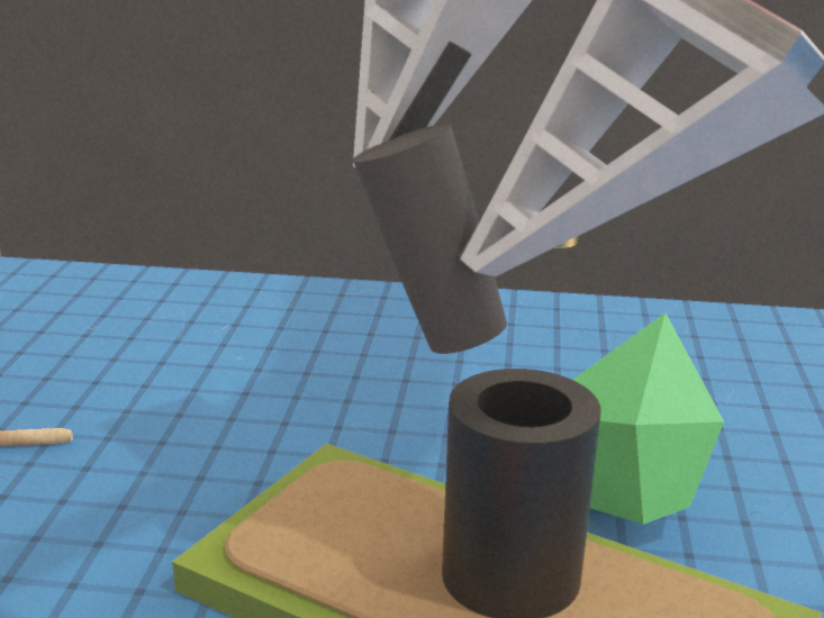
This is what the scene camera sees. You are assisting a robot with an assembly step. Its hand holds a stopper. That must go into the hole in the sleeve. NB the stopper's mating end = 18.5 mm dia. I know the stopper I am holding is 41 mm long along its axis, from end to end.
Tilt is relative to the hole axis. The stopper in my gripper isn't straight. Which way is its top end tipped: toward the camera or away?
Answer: Away from the camera.
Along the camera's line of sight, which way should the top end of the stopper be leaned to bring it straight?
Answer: Toward the camera
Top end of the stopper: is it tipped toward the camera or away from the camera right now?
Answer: away
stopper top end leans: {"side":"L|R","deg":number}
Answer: {"side":"L","deg":20.8}
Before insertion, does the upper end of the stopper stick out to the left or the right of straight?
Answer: left
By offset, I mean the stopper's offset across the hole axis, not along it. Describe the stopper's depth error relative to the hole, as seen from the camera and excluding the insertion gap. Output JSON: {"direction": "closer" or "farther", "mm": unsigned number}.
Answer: {"direction": "farther", "mm": 8.6}
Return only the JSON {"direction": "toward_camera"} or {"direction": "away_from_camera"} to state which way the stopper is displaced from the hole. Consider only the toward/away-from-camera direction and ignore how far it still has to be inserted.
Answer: {"direction": "away_from_camera"}
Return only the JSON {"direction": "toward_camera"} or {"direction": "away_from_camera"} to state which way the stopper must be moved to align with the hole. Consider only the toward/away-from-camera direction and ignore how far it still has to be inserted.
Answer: {"direction": "toward_camera"}
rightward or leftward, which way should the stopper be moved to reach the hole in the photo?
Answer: rightward
